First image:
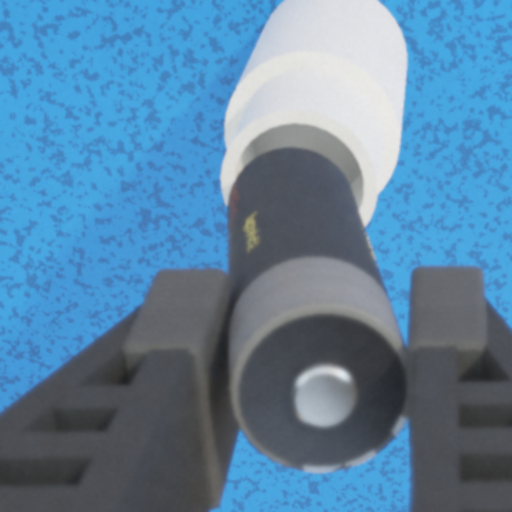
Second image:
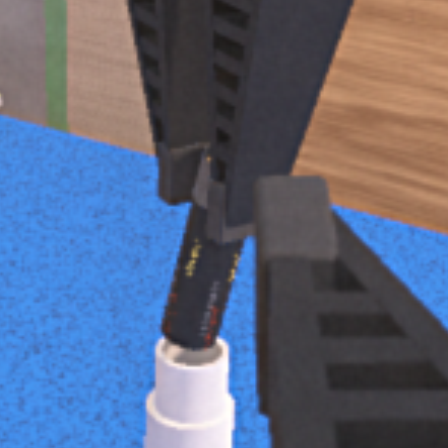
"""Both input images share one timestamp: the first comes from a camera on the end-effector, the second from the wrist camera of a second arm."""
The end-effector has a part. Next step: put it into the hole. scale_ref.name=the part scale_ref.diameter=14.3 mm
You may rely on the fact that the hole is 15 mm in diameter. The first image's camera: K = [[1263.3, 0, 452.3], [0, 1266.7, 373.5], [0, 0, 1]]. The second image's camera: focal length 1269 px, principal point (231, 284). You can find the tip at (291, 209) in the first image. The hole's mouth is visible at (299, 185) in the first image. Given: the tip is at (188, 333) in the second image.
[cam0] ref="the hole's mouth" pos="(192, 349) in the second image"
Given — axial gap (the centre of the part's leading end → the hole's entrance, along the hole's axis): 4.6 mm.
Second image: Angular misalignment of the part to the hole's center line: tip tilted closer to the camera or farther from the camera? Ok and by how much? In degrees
farther, 5°
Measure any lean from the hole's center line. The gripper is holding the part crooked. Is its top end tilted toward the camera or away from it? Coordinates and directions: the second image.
toward
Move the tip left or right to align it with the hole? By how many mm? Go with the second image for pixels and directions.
right, 1 mm
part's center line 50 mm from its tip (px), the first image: (323, 392)
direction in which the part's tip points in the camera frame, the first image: [-0.16, -0.40, 0.90]
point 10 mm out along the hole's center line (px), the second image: (193, 314)
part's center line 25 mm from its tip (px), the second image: (211, 249)
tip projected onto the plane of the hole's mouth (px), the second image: (188, 349)
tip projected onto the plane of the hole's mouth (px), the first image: (295, 193)
